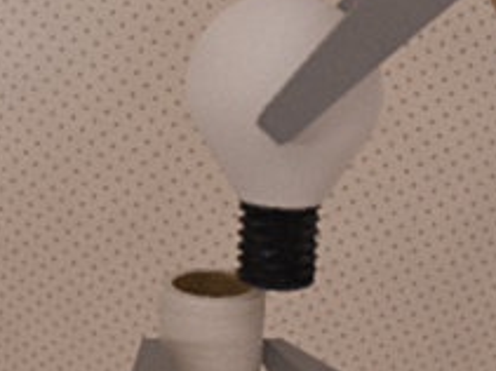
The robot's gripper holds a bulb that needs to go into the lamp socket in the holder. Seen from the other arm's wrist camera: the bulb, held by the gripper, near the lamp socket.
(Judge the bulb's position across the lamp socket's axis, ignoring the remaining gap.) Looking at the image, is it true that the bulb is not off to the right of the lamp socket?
No

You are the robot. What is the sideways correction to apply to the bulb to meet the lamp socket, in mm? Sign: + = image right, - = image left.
-13 mm

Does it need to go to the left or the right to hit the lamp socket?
left

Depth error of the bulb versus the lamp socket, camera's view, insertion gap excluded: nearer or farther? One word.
nearer

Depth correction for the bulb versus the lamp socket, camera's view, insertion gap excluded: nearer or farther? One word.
farther
